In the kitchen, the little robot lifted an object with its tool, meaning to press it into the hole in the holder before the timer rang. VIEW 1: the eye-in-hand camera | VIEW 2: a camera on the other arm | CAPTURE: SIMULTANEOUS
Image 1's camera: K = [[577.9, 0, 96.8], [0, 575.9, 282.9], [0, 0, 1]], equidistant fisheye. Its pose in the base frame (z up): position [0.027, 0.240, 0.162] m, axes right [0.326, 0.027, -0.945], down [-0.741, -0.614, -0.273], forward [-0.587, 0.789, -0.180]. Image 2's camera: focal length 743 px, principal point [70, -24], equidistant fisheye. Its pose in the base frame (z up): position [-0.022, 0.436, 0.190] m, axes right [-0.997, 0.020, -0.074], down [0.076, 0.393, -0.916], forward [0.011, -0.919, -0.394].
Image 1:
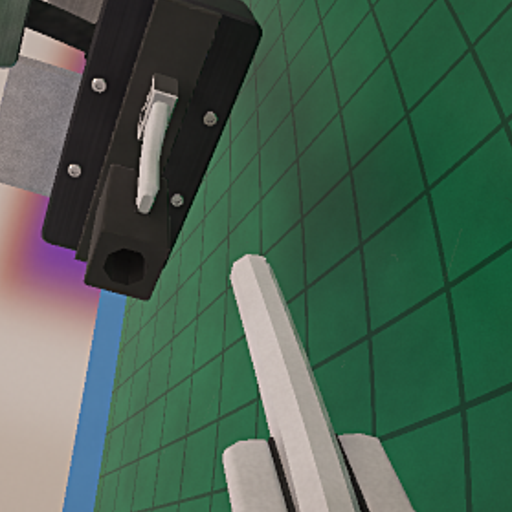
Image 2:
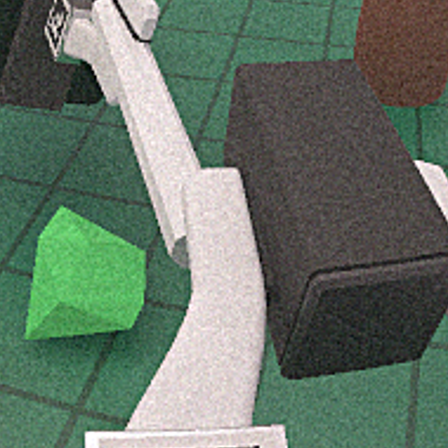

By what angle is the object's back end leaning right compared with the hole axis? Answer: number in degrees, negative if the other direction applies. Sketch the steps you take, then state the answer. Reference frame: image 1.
Tip at [250, 272]
50 mm back along its center line: [297, 416]
If it were straight, that would be at [282, 438]
The difference has a component of 12.7 px right
At about 5.66 px/mm, that's 12.7 / 5.66 = 2.2 mm
Its back end leans asin(2.2 / 50) = 3° that way, so its tip points left
So: 3

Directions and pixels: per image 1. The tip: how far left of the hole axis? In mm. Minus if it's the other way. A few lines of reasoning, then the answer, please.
Tip at [250, 272], hole at [125, 267]
Gap along the axis ≈ 1.5 mm
Pushed straight in, it lands at [250, 269]
Its miss has a component of 124.3 px right
Scale that way ≈ 4.15 px/mm
Offset = 124.3 / 4.15 = 30.0 mm
So: -30.0

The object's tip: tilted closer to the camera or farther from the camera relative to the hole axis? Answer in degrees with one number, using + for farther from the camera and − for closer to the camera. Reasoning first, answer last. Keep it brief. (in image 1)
If it were straight, the object would be seen about 36° from end-on
It's seen about 31° from end-on
Its back end leans 36 - 31 = 5° closer to the camera, so its tip points farther from the camera
So: 5

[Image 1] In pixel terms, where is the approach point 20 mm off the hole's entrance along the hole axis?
[121, 320]

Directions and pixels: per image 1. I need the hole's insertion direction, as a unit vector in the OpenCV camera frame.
[0.09, -0.59, 0.80]

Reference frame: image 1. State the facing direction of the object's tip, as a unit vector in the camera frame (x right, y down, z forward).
[0.06, -0.50, 0.86]

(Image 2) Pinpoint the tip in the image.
[200, 247]

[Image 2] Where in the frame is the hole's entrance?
[287, 111]

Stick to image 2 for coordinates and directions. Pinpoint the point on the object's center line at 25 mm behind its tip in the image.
[164, 150]

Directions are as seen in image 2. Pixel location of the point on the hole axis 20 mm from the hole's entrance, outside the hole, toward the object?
[254, 36]

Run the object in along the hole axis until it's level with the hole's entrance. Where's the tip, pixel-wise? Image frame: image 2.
[202, 254]
